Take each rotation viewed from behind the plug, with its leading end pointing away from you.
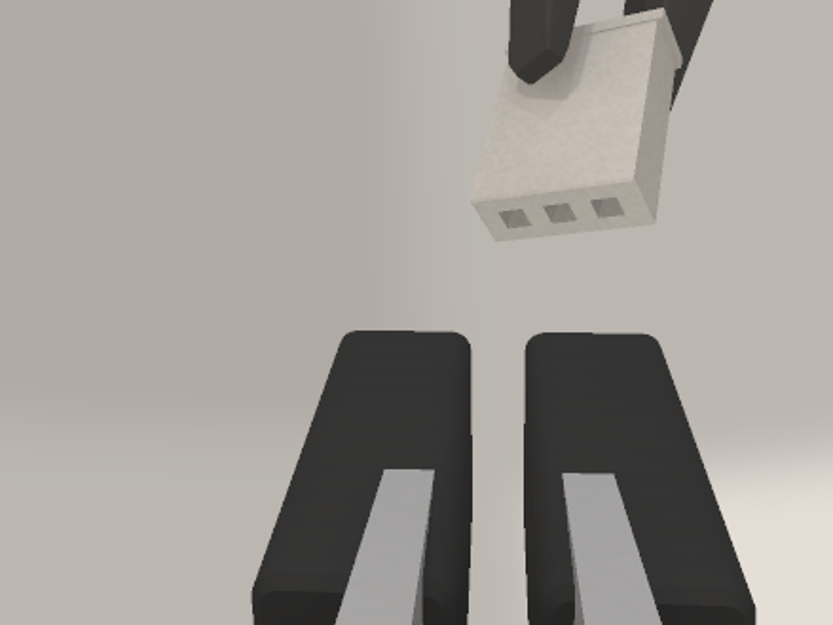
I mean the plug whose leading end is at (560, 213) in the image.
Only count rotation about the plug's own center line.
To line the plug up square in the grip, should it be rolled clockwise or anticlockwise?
clockwise
